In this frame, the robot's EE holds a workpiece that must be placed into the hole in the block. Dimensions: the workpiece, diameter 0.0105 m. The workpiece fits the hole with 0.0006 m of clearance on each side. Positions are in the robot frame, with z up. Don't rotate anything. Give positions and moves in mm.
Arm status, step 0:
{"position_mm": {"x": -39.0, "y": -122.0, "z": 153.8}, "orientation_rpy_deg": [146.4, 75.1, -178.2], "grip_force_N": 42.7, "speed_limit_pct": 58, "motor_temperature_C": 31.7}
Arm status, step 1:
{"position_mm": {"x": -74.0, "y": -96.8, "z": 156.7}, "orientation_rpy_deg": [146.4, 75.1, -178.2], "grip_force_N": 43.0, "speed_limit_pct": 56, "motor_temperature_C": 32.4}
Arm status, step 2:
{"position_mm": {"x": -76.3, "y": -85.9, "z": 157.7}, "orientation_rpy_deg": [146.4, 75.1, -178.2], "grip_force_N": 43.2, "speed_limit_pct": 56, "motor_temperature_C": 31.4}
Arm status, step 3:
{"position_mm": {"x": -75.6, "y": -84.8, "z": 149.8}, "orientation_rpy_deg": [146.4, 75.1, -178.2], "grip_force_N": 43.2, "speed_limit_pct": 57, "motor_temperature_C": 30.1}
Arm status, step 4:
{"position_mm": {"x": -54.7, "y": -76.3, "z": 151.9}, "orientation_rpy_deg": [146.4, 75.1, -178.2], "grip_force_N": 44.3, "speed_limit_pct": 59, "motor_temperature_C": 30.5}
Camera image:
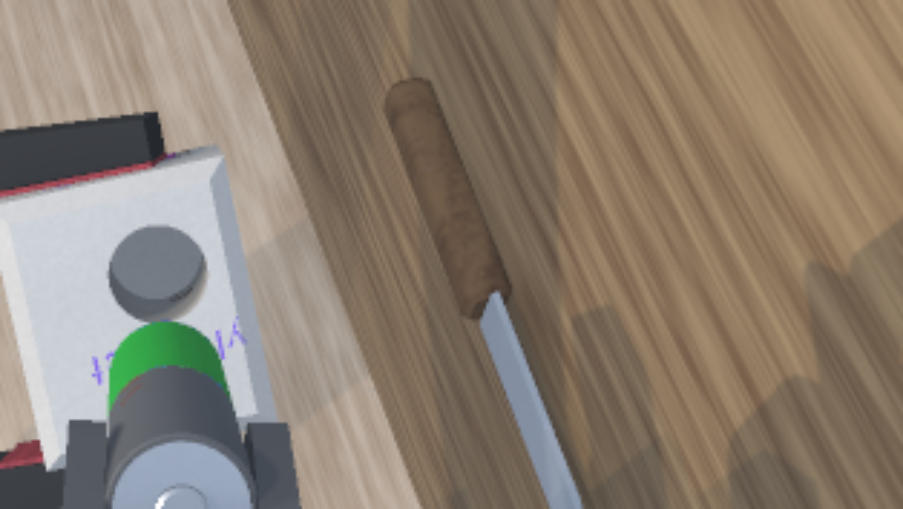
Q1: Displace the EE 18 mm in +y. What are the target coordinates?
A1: {"x": -54.7, "y": -58.3, "z": 151.9}

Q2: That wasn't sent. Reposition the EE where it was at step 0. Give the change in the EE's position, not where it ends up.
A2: {"x": 15.7, "y": -45.7, "z": 1.9}
